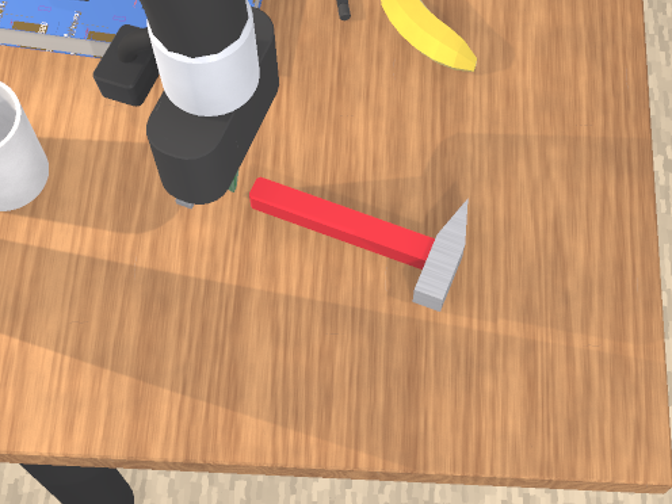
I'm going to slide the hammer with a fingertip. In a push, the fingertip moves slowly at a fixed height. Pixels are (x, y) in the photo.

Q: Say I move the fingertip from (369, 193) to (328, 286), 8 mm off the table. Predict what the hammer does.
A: It slides, and turns counterclockwise by about 45° (seen from above).
